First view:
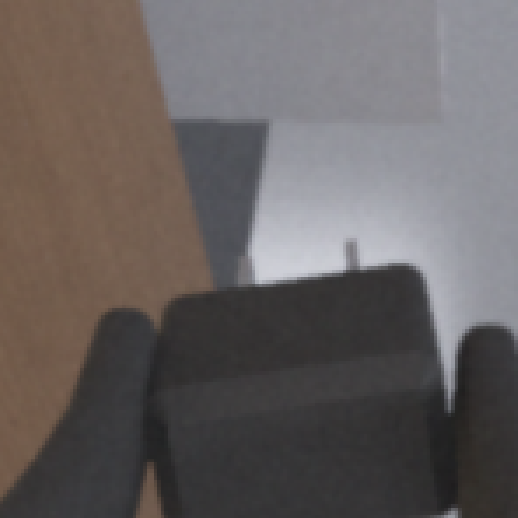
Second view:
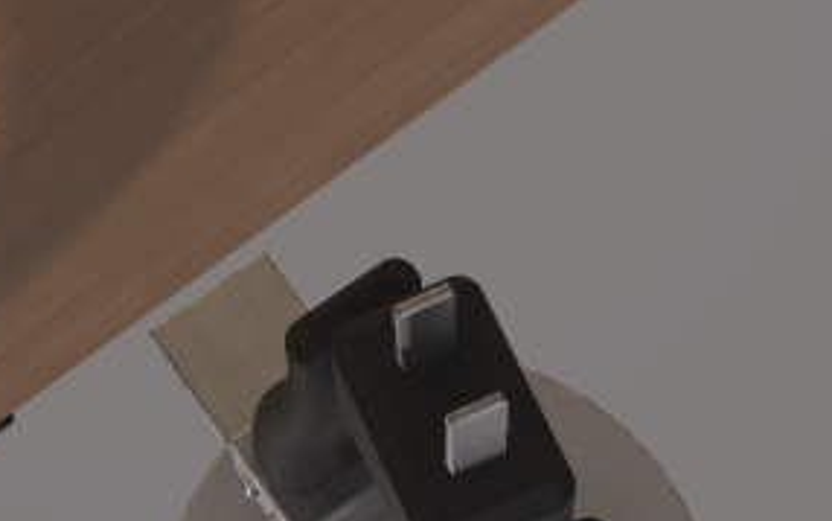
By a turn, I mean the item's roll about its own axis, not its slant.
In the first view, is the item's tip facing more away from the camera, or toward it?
Away
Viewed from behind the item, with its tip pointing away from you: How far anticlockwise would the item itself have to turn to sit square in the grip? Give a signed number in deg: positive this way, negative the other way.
-11
